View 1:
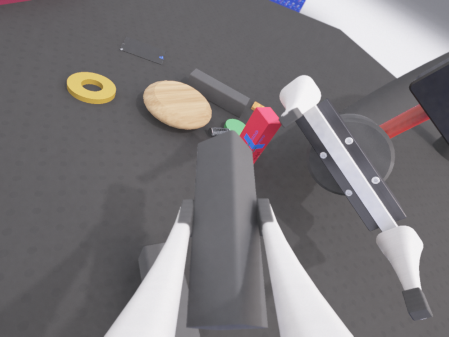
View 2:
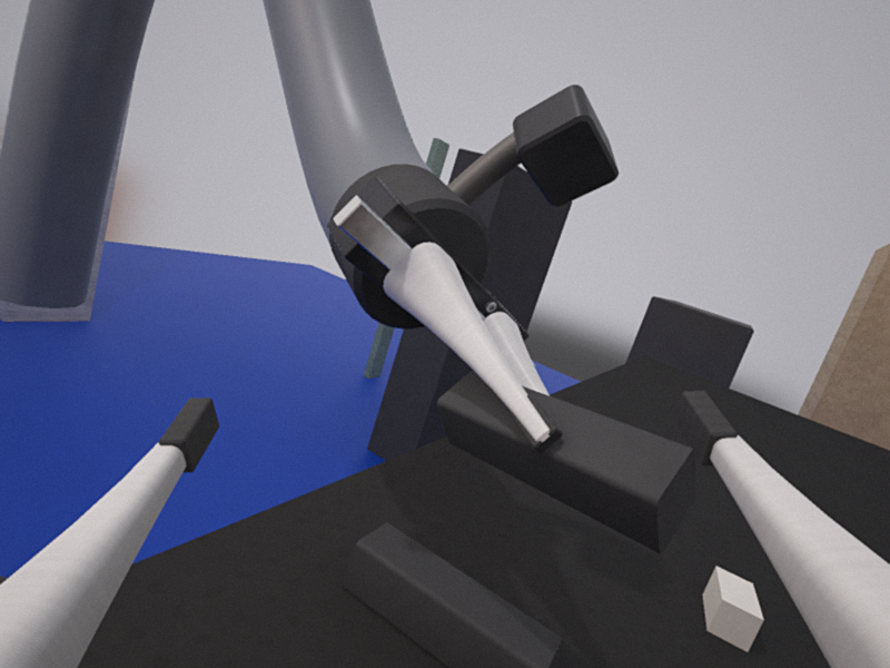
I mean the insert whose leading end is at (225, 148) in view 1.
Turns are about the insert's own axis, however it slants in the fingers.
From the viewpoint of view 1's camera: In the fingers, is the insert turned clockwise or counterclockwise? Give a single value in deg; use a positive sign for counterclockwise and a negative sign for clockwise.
30
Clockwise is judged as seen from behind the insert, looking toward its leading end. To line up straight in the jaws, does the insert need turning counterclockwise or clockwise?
Clockwise
